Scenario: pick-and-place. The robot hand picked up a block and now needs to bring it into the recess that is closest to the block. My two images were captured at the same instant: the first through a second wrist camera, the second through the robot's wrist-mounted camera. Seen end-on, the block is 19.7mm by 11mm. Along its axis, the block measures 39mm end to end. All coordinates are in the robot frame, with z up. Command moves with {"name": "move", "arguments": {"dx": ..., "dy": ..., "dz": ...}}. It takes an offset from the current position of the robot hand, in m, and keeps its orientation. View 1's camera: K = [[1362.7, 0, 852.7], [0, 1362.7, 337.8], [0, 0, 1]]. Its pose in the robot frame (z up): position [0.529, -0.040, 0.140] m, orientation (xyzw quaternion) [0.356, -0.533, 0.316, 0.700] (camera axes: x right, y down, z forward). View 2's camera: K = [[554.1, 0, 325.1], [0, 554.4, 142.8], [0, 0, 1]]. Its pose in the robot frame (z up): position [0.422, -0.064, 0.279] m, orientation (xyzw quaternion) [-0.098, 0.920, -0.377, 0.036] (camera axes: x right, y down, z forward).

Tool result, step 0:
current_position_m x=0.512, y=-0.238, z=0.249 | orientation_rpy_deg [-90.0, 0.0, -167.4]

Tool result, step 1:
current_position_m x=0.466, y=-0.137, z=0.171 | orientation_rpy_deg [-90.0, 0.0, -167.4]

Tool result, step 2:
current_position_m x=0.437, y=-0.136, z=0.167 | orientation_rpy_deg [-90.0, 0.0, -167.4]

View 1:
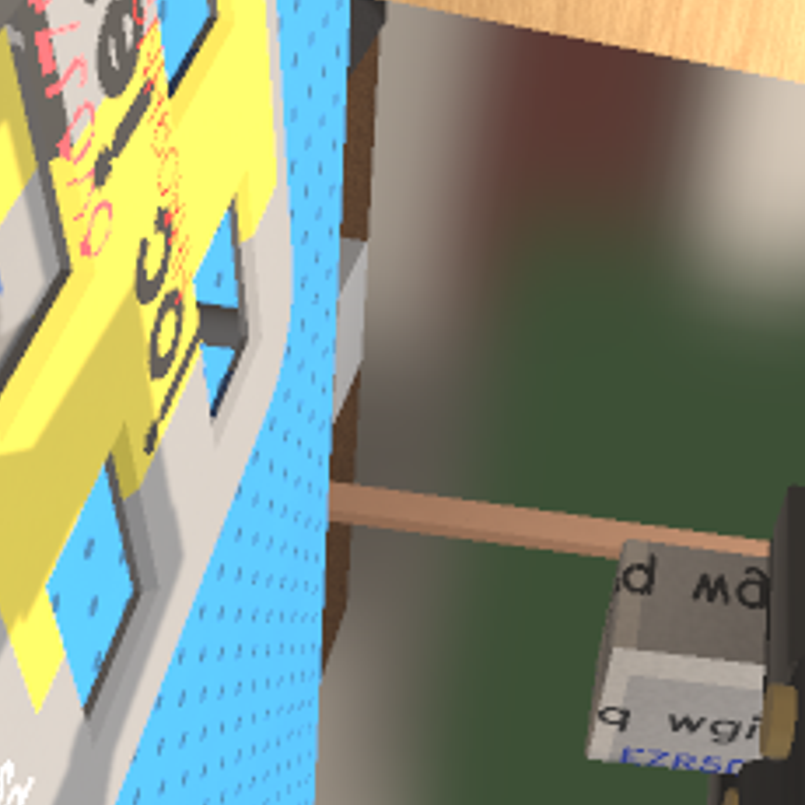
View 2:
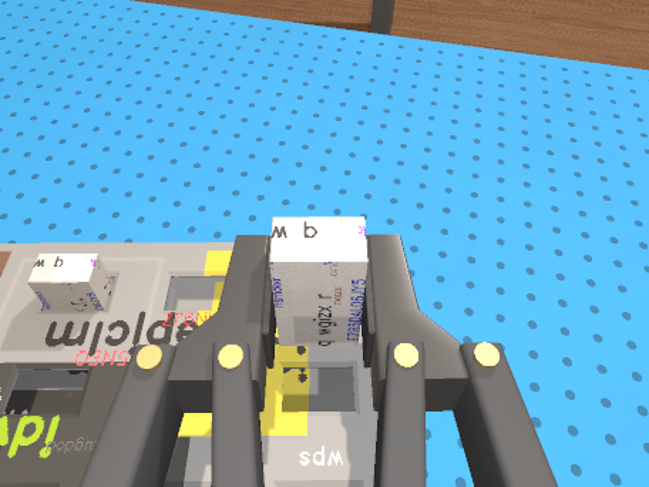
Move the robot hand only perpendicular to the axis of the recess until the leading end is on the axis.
{"name": "move", "arguments": {"dx": 0.000, "dy": 0.000, "dz": 0.000}}
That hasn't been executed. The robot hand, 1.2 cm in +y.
{"name": "move", "arguments": {"dx": 0.000, "dy": 0.012, "dz": 0.000}}
